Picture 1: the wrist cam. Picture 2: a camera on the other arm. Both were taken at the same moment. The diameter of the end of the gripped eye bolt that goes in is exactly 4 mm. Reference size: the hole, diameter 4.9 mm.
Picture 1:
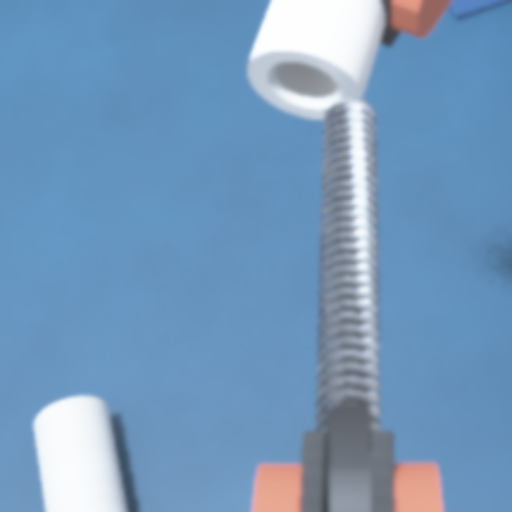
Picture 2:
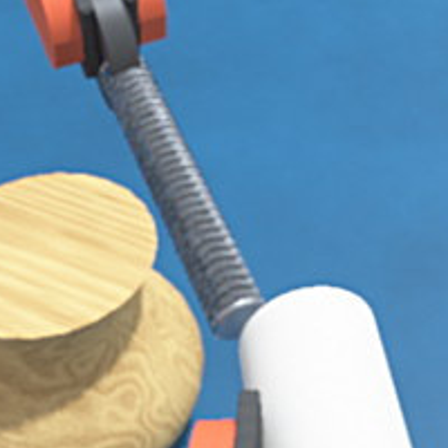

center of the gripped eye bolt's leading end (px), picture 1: (349, 114)
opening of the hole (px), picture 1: (304, 85)
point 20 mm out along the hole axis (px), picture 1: (220, 330)
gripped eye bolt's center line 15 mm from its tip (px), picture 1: (348, 287)
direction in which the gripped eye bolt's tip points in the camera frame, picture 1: [-0.02, -0.66, 0.75]
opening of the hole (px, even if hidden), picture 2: (307, 338)
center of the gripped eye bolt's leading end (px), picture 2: (241, 322)
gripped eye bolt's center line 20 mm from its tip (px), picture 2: (146, 119)
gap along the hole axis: 2.0 mm
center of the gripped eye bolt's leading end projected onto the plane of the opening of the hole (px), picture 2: (244, 345)
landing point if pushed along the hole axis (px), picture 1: (356, 93)
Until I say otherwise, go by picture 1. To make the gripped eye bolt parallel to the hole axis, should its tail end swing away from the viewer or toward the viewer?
away
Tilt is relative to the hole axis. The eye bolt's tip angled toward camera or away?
away
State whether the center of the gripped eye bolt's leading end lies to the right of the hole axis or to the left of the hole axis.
right
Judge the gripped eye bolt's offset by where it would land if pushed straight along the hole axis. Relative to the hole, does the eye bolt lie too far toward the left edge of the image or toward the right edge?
It lies too far toward the right edge.
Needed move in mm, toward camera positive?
-1.2 mm
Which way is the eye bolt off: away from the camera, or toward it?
toward
